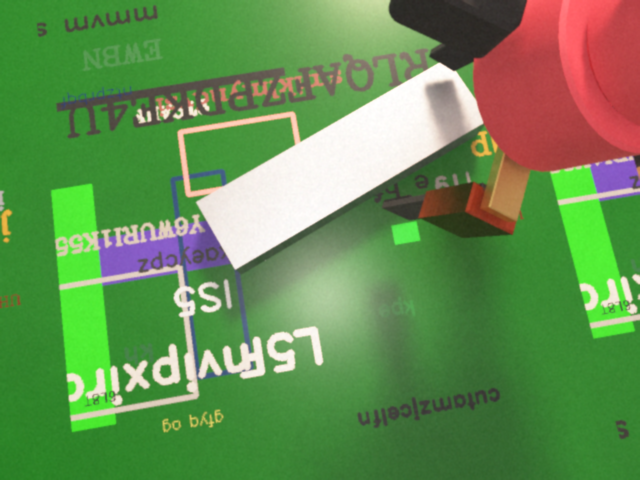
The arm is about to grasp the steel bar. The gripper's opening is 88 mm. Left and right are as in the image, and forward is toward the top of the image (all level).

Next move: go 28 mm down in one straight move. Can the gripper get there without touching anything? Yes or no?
No
